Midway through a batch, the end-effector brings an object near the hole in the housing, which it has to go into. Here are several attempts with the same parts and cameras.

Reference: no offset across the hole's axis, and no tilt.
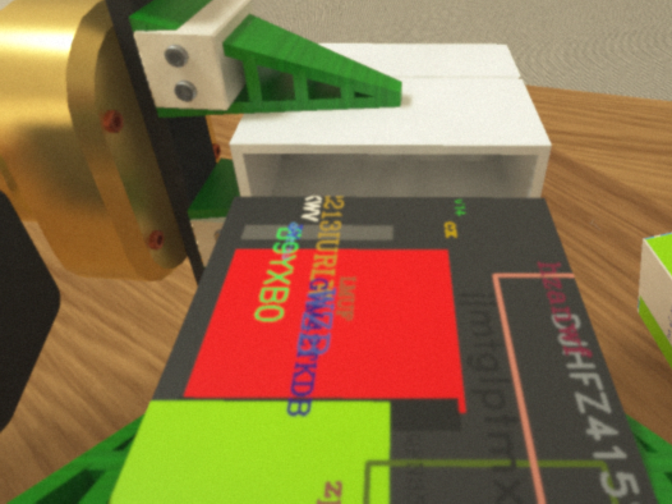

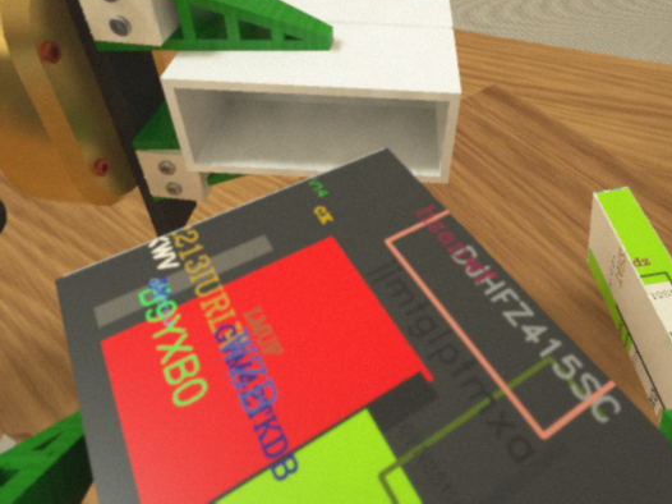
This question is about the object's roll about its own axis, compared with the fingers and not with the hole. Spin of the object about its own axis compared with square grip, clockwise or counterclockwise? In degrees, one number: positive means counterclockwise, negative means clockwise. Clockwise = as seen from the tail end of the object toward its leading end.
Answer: -1
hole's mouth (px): (314, 134)

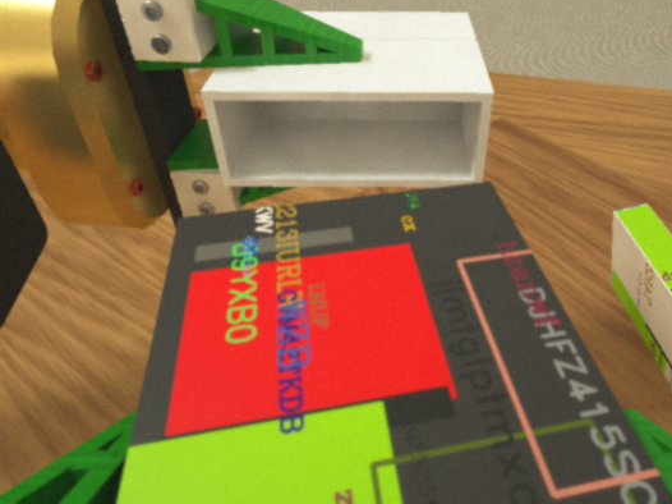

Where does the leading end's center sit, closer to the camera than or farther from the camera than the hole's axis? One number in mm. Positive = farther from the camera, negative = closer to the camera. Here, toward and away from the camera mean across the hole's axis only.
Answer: 3.7

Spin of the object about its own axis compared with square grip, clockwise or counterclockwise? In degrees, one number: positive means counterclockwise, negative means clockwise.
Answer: 0
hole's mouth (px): (350, 142)
